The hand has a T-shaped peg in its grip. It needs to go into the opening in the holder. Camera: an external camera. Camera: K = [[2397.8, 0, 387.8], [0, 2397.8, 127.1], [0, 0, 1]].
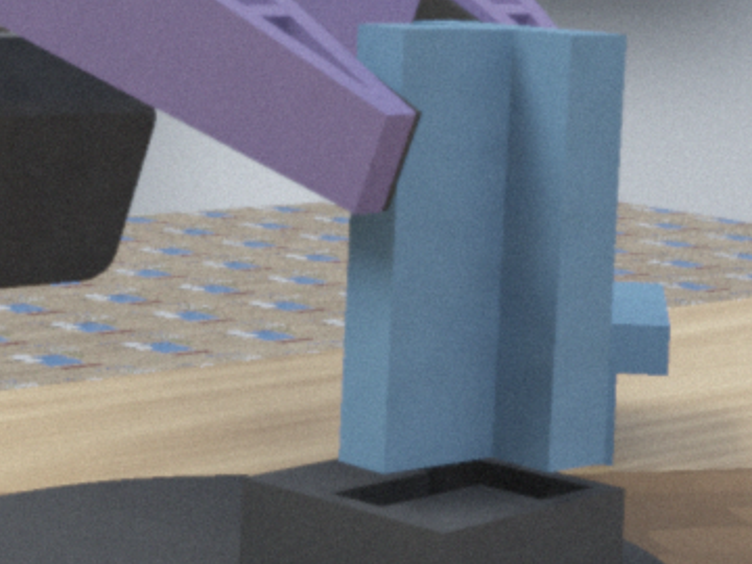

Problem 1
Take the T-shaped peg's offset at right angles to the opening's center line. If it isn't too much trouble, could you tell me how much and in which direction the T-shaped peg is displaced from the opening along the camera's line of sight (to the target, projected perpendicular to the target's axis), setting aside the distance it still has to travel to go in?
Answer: 2.2 mm toward the camera
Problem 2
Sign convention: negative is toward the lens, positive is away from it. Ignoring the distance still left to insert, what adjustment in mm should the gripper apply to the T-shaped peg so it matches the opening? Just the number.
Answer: 2.2
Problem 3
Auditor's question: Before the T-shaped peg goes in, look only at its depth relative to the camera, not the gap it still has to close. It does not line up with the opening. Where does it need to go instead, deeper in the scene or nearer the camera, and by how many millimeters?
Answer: Deeper in the scene, 2.2 mm
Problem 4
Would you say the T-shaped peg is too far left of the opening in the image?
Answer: No
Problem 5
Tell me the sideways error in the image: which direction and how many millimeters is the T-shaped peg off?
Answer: Right, 1.2 mm
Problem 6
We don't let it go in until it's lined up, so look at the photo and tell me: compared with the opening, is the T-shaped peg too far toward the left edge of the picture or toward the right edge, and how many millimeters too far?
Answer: Toward the right edge, 1.2 mm
